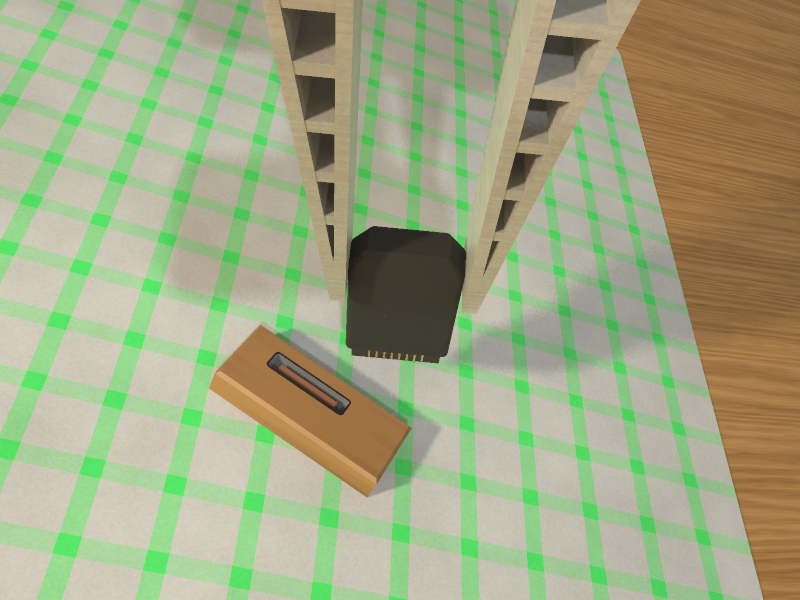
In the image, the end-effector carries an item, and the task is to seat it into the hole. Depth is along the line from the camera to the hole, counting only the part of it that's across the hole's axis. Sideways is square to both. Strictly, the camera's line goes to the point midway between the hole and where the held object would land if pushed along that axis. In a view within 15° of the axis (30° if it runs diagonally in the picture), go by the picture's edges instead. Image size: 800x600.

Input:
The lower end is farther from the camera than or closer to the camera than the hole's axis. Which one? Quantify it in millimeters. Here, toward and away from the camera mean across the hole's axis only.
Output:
Farther, 9.0 mm

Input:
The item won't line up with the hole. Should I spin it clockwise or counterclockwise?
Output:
Spin it 25° clockwise.

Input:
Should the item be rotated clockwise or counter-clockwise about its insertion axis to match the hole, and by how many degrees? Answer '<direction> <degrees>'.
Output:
clockwise 25

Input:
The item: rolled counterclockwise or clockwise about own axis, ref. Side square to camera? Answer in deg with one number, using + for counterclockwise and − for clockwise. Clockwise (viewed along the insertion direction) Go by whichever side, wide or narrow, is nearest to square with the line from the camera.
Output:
2

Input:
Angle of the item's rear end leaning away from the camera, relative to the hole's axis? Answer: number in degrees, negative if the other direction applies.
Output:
-12

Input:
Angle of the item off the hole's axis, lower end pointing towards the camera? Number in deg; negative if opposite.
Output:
-12

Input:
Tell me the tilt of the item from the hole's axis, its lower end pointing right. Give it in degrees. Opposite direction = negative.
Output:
13

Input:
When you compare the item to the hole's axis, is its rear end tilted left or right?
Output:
Left
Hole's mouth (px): x=308, y=383
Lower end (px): x=395, y=352
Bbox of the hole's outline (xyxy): [267, 352, 349, 414]
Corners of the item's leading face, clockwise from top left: x=352, y=342, x=439, y=350, x=438, y=364, x=351, y=355
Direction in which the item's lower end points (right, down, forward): [-0.07, 0.58, 0.81]
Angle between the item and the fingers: 0 degrees
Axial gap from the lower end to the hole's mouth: 18.5 mm
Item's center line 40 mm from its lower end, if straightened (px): x=456, y=255
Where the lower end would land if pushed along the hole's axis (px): x=372, y=390
